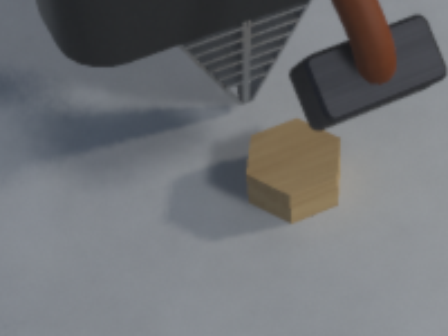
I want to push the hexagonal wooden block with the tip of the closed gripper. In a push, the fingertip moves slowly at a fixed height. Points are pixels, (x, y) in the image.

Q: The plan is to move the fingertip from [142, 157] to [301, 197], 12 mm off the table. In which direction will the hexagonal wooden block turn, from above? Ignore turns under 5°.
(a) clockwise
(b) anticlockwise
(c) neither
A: b
